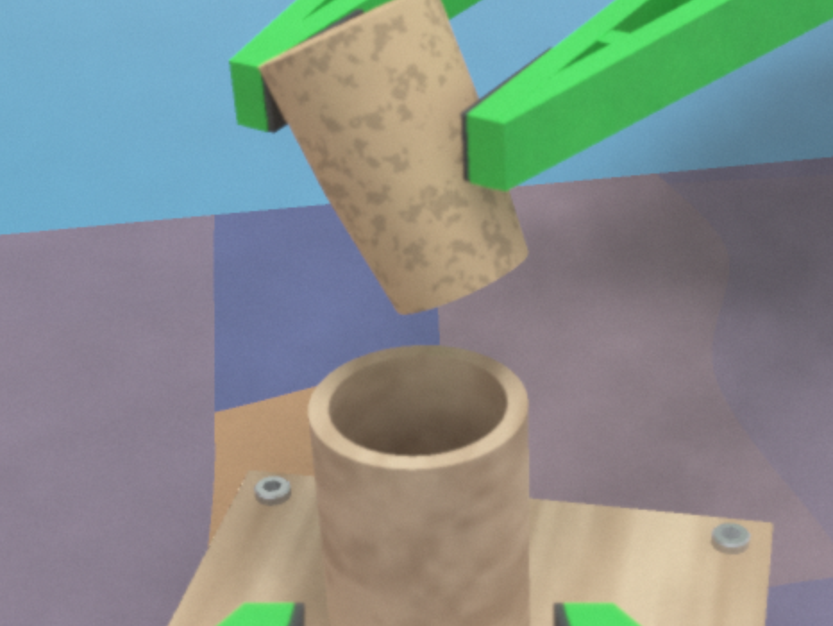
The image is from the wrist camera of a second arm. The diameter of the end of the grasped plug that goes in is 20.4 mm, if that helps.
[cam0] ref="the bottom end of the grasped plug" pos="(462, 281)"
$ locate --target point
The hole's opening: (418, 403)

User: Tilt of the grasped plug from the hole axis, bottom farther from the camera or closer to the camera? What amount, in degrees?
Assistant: 18 degrees closer
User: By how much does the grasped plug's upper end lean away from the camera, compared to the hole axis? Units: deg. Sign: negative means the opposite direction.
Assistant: 18
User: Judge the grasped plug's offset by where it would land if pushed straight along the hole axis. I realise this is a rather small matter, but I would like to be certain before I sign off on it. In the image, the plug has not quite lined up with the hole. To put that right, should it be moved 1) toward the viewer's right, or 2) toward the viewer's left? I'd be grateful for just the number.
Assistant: 2
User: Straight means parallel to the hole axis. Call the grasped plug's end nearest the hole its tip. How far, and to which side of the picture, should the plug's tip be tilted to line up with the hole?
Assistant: 22° to the left
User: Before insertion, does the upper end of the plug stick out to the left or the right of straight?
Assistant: left
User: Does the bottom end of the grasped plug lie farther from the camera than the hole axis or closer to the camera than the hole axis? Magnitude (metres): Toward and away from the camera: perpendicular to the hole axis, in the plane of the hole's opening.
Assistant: 0.0078 m farther
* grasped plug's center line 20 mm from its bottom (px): (390, 122)
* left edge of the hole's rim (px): (328, 407)
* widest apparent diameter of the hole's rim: 179 px
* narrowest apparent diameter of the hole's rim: 100 px
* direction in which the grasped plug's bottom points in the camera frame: [0.41, 0.87, 0.28]
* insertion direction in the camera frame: [0.04, 0.81, 0.58]
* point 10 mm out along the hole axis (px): (414, 330)
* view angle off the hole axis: 56 degrees
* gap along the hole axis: 0.0117 m
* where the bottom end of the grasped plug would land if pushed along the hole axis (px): (465, 365)
